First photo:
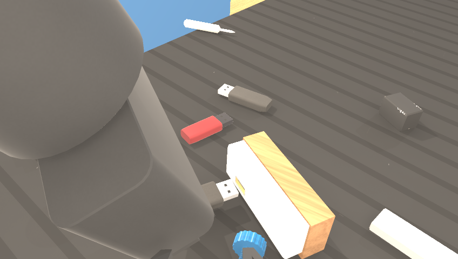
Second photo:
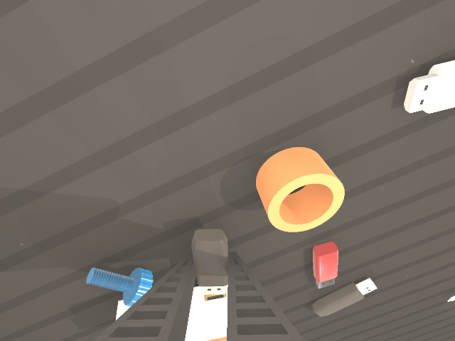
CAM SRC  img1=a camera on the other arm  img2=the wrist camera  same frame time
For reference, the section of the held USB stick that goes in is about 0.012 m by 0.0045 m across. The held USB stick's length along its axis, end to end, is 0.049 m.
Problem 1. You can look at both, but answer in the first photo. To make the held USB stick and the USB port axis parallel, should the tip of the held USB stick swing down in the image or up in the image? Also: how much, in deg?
0°
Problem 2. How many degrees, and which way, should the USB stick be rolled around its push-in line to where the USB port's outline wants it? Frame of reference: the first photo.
10° counterclockwise.
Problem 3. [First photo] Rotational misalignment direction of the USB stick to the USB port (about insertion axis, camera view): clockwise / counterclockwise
clockwise
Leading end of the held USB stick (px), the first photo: (234, 187)
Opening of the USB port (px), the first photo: (240, 185)
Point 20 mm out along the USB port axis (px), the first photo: (212, 195)
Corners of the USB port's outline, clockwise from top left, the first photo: (236, 176), (244, 189), (244, 194), (235, 181)
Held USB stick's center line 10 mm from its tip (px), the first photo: (221, 192)
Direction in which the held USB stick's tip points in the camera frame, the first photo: [0.90, -0.26, 0.36]
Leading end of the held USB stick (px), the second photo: (214, 290)
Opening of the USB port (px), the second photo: (215, 294)
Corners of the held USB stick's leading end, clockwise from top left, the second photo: (204, 287), (225, 286), (225, 294), (204, 294)
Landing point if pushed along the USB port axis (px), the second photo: (215, 294)
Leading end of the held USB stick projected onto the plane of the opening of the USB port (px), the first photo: (240, 185)
